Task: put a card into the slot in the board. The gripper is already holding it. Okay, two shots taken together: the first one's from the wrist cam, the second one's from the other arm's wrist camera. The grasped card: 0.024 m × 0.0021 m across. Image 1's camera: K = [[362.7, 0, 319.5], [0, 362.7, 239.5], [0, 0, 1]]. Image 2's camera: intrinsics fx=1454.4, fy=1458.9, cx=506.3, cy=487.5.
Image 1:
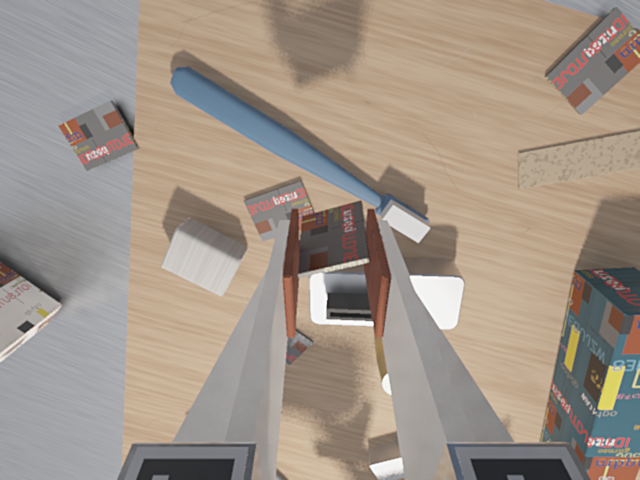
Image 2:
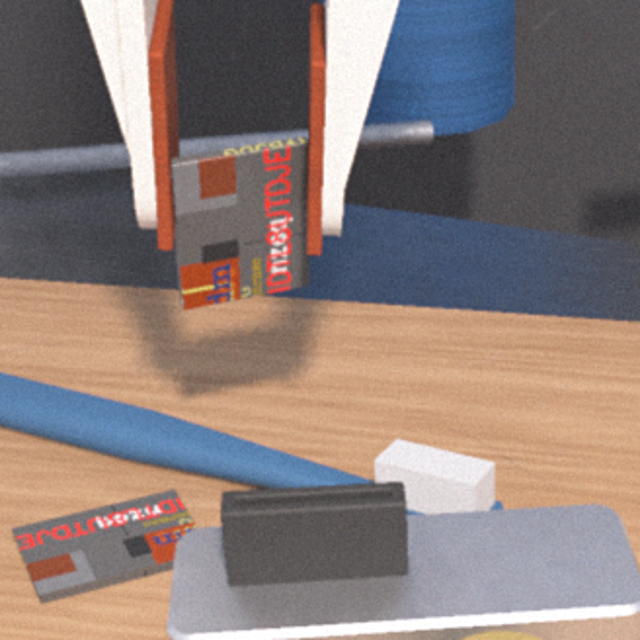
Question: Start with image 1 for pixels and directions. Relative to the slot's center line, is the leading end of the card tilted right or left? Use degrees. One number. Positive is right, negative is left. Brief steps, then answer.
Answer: Leading end at (331, 209)
30 mm back along its center line: (332, 264)
If it were straight, that would be at (327, 242)
The difference has a component of 5.5 px right
At about 3.15 px/mm, that's 5.5 / 3.15 = 1.7 mm
Its back end leans asin(1.7 / 30) = 3° that way, so its leading end points left
So: -3
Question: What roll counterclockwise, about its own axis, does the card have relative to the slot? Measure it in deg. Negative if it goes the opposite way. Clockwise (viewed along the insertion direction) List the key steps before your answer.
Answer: Across its leading end, its midline runs from (302, 217) to (362, 201)
Matched to the slot, that would run from (300, 210) to (363, 209)
So it's rolled about 18° counterclockwise
So: 18
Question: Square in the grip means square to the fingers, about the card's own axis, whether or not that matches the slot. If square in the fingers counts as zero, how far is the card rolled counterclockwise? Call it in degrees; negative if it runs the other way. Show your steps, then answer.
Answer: Across its leading end, its midline runs from (302, 217) to (362, 201)
Square in the fingers, that would run from (300, 209) to (363, 210)
So it's rolled about 19° counterclockwise
So: 19
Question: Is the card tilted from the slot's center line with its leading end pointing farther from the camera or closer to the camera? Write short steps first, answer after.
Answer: If it were straight, the card would be seen about 20° from end-on
It's seen about 36° from end-on
Its back end leans 36 - 20 = 16° farther from the camera, so its leading end points closer to the camera
So: Closer
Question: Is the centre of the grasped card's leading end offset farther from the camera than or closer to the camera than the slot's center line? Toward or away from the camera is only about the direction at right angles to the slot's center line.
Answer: Closer
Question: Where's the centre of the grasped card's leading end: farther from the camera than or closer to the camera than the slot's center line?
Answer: Closer
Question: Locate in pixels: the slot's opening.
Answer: (355, 315)
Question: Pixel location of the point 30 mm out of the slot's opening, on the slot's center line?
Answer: (356, 360)
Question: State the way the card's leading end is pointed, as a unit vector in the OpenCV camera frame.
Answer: [0.02, -0.65, 0.76]
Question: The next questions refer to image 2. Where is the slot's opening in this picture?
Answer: (313, 496)
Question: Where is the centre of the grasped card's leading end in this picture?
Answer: (245, 295)
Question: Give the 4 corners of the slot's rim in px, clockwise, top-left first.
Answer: (235, 496), (390, 488), (391, 496), (235, 505)
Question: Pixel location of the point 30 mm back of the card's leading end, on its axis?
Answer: (240, 160)
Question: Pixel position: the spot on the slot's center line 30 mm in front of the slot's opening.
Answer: (302, 323)
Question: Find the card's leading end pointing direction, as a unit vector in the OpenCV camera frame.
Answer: [-0.10, 0.67, 0.74]
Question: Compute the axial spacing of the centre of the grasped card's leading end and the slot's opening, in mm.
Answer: 9.8 mm
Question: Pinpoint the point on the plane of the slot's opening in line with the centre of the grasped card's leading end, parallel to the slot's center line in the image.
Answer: (249, 342)
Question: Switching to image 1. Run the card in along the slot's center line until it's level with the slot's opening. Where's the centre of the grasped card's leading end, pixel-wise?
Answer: (333, 201)
